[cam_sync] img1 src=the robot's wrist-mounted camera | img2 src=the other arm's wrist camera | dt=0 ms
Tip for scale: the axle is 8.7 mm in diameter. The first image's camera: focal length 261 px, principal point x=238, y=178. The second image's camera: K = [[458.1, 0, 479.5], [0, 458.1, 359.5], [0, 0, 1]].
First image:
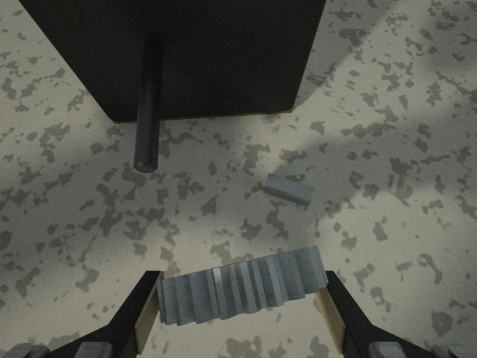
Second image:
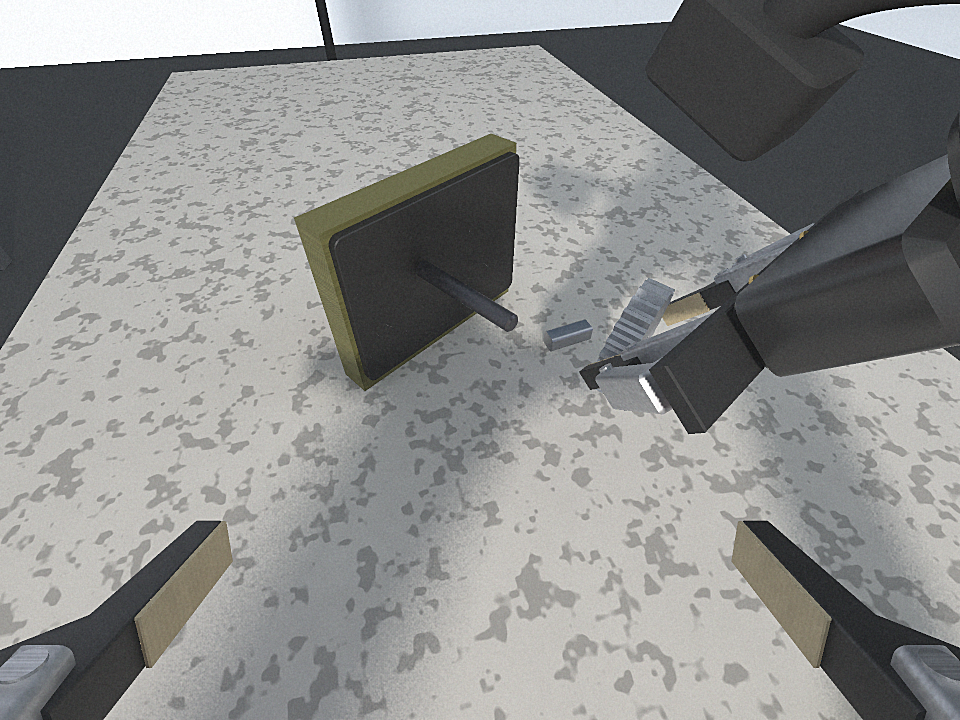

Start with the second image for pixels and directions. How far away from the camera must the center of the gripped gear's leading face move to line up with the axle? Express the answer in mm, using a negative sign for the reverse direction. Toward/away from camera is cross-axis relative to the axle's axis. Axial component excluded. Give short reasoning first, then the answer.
The second image: leading end at x=619, y=333, axle at x=513, y=324
The first image: leading end at x=238, y=262, axle at x=145, y=169
Let g be the gap along the axis, d the offset away from the second image's camera, and s the offset downward in the second image
s ≈ -19.9 mm
In the second image it looks 42.4 mm out along the axis: 0.89 g + 0.45 d + 0.02 s = 42.4
In the first image it looks 31.7 mm across the axis (right is positive): 0.89 d - 0.45 s = 31.7
Solving: g = 35.2 mm, d = 25.6 mm
Answer: -25.6
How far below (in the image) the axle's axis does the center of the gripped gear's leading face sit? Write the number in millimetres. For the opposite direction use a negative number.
-19.9
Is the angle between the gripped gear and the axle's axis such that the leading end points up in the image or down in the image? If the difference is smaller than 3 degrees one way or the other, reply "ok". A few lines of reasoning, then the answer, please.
Leading end at x=619, y=333
10 mm back along its center line: x=639, y=343
If it were straight, that would be at x=639, y=344
The difference has a component of 1.0 px up in the image
At about 2.33 px/mm, that's 1.0 / 2.33 = 0.4 mm
Its rear end leans asin(0.4 / 10) = 2° that way, so its leading end points down in the image
Answer: ok
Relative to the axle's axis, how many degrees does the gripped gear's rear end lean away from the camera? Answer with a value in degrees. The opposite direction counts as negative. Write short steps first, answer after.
Leading end at x=619, y=333
10 mm back along its center line: x=639, y=343
If it were straight, that would be at x=639, y=344
The difference has a component of 0.8 px away from the camera
At about 0.53 px/mm, that's 0.8 / 0.53 = 1.5 mm
Its rear end leans asin(1.5 / 10) = 9° that way, so its leading end points towards the camera
Answer: +9
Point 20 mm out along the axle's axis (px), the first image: x=142, y=222
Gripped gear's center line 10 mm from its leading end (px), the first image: x=244, y=293
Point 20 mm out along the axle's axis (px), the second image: x=549, y=346
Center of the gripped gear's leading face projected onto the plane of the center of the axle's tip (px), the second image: x=555, y=298
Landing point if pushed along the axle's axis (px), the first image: x=231, y=169
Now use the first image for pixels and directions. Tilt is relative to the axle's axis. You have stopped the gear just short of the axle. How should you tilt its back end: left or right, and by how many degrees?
Left, 8°
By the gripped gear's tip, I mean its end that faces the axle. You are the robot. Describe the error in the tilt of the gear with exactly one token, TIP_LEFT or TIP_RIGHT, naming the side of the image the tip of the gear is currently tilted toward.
TIP_LEFT
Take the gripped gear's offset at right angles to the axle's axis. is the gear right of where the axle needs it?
yes
